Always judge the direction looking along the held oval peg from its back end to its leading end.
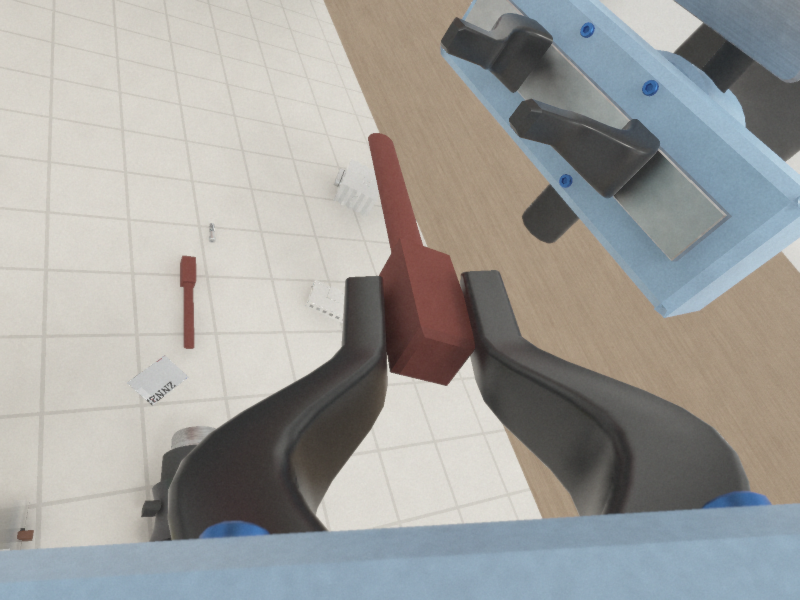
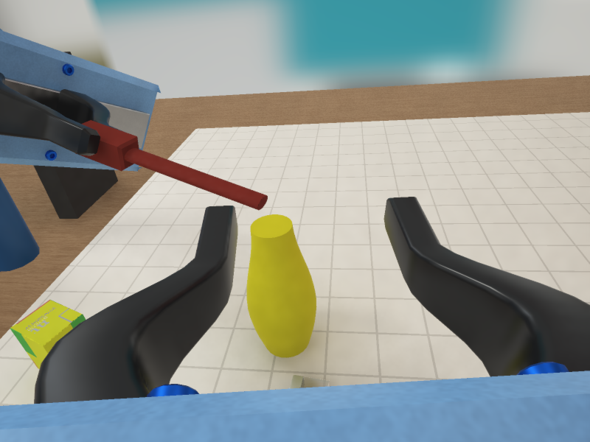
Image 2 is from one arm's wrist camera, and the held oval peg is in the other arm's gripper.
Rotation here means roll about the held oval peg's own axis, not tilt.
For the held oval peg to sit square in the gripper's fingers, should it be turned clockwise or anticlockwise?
anticlockwise

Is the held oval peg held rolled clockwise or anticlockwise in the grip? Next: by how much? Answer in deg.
clockwise, 28°

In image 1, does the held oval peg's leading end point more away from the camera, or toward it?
away
